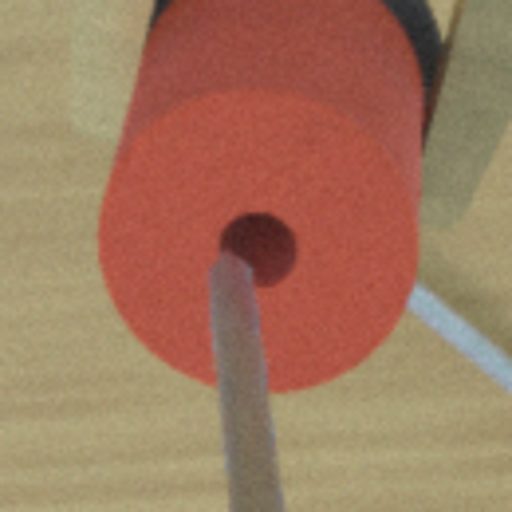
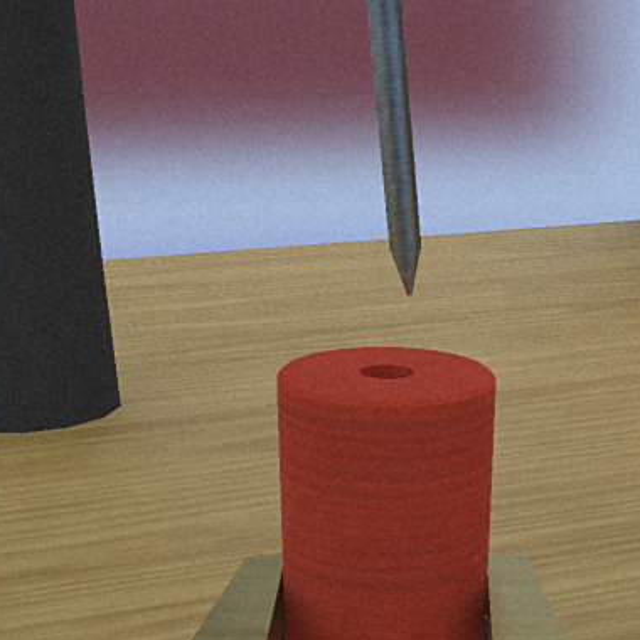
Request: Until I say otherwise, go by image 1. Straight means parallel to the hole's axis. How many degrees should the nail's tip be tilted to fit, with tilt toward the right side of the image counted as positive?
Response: 6°

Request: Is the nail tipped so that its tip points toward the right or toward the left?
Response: Its tip points toward the left.

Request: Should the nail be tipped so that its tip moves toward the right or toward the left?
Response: Its tip should move toward the right.

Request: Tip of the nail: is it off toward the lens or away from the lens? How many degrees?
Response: Away from the lens, 2°

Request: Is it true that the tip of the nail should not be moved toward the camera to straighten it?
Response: No

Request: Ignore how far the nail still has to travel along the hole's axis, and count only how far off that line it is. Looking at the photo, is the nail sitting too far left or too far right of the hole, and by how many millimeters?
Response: Too far left, 1.7 mm

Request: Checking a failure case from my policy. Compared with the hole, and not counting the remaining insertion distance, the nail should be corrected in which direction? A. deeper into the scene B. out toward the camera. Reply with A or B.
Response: A

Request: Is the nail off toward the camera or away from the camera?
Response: toward the camera

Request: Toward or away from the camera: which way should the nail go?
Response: Away from the camera
